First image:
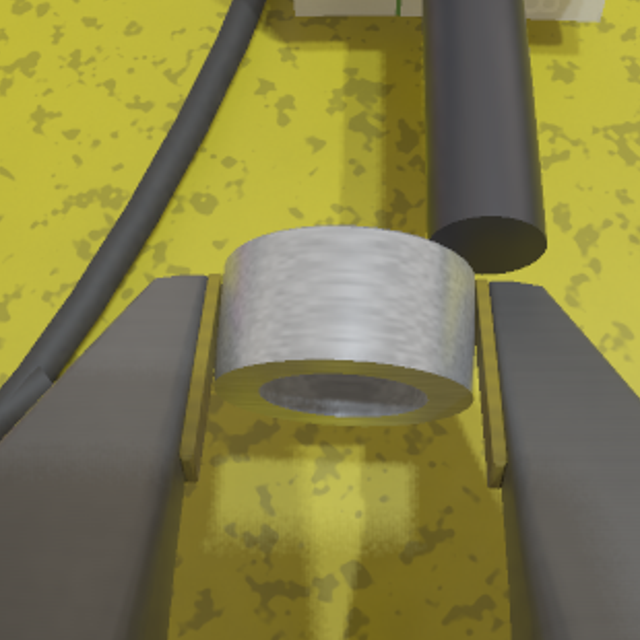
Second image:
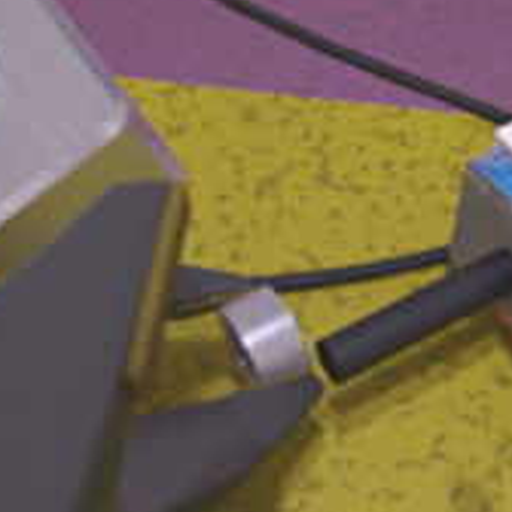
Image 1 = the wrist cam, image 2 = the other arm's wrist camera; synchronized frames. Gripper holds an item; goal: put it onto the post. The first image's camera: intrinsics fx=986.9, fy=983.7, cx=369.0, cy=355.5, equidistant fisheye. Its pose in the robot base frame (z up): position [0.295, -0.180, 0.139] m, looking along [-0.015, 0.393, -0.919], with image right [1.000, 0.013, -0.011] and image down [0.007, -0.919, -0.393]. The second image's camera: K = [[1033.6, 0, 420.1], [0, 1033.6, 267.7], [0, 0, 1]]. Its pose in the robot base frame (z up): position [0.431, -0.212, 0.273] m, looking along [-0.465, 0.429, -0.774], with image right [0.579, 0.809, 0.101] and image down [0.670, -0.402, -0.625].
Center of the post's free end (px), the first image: (487, 247)
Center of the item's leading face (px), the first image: (349, 276)
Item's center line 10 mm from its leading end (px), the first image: (345, 360)
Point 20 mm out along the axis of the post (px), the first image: (494, 414)
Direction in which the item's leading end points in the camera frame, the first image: [0.04, -0.96, 0.29]
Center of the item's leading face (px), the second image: (288, 331)
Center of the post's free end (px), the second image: (327, 363)
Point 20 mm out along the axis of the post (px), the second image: (261, 397)
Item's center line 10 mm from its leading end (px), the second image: (255, 348)
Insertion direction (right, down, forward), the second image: [0.81, -0.40, 0.43]
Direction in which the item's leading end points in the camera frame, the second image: [0.83, -0.45, 0.33]
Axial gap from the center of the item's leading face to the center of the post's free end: 3 mm
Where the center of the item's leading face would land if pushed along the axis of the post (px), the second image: (297, 326)
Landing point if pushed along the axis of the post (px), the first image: (350, 254)

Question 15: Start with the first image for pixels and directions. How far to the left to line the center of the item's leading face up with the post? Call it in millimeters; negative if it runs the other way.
-16

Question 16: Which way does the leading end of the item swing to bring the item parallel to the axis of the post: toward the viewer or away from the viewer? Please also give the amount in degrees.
6° away

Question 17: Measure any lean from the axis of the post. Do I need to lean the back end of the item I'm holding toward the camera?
Yes.

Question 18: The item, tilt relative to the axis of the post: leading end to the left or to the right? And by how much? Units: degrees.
2° right

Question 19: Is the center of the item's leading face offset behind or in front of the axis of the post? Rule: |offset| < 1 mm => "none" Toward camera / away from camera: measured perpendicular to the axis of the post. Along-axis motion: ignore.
Behind
